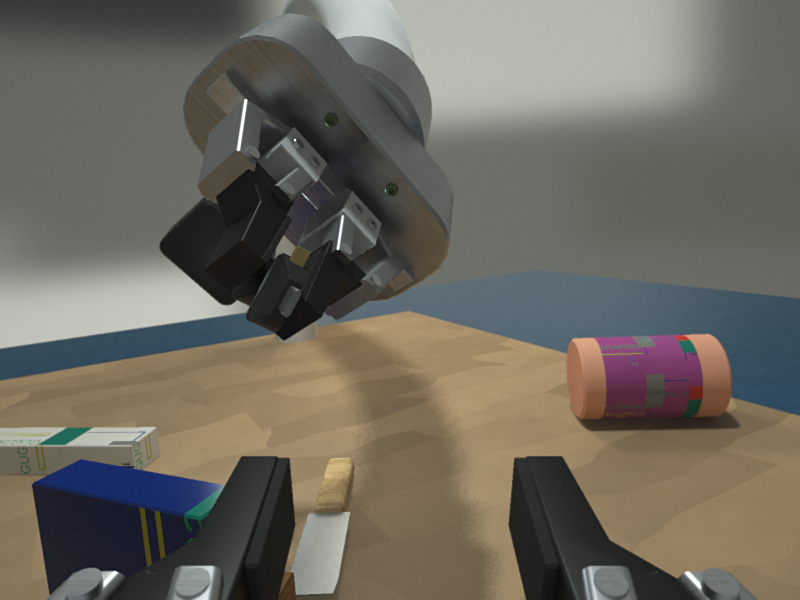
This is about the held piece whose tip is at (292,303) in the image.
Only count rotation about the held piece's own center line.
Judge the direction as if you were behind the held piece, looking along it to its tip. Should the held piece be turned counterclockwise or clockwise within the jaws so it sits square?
counterclockwise

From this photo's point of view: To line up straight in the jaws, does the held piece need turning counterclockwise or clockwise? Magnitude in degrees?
clockwise, 16.1 degrees

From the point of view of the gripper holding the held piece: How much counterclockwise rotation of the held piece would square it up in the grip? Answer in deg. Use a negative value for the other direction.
16.1
